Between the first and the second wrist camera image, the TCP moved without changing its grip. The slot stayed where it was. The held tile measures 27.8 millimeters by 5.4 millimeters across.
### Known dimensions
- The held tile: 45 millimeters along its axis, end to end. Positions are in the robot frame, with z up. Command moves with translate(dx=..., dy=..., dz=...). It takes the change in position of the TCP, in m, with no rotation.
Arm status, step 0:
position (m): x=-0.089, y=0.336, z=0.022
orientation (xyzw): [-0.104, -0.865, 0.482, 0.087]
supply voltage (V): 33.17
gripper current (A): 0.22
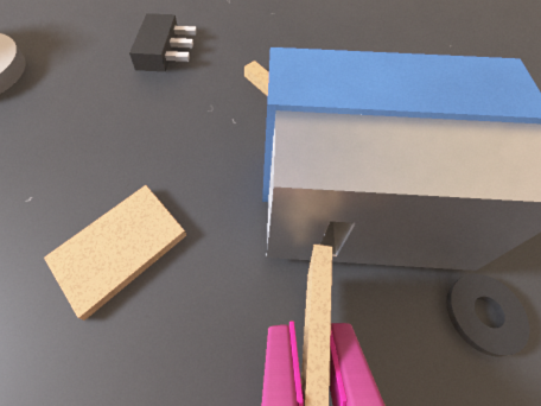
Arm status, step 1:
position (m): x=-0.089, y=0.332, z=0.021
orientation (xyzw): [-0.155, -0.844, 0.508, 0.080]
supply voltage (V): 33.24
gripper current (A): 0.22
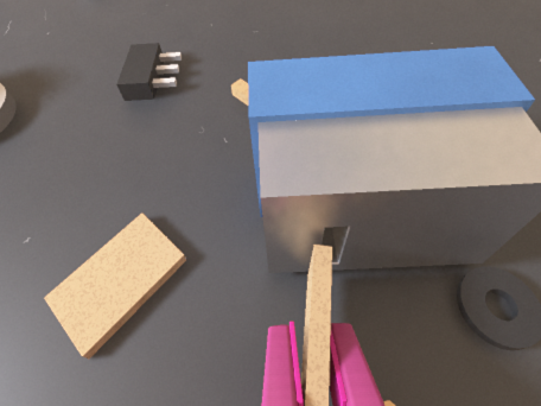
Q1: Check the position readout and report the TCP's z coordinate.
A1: 0.021

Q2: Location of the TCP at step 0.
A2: x=-0.089, y=0.336, z=0.022
